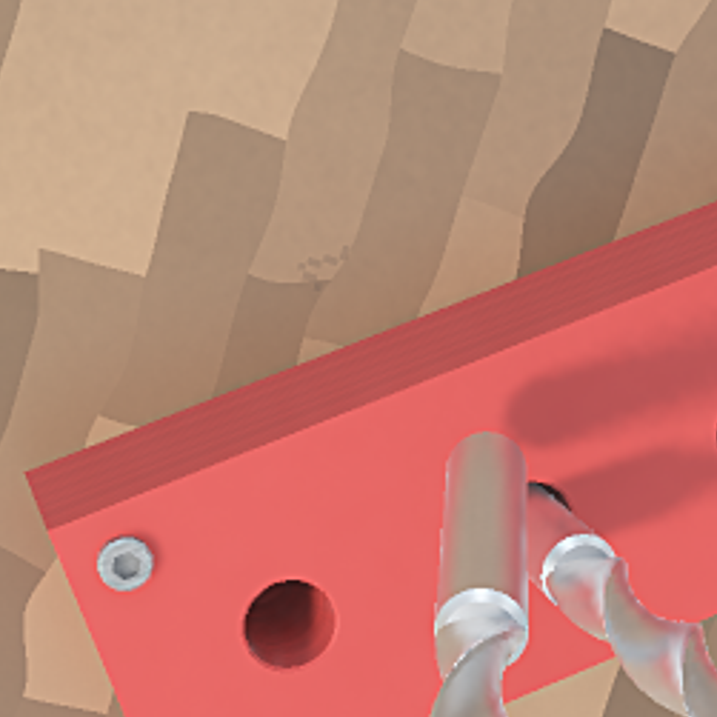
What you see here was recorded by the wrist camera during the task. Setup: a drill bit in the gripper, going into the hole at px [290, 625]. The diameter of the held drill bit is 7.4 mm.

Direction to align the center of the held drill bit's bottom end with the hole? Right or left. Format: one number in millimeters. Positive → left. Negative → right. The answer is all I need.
17.1
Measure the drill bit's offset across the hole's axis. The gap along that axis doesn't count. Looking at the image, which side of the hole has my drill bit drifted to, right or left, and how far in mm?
Right, 17.1 mm
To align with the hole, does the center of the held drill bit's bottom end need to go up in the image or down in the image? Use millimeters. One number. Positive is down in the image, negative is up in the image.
17.1
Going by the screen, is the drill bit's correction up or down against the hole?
The correction is down on the screen.
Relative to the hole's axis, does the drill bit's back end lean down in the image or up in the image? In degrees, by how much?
Down, 6 degrees
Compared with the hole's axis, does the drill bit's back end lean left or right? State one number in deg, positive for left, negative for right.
17
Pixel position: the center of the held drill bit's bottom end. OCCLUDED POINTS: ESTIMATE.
(486, 466)
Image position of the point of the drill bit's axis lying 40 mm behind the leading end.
(480, 658)
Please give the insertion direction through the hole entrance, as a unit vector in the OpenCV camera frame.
[-0.29, -0.31, 0.91]
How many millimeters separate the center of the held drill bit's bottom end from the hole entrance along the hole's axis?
9.3 mm
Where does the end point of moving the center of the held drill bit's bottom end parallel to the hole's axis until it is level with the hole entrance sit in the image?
(459, 441)
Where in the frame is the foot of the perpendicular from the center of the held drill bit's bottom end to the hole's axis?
(311, 657)
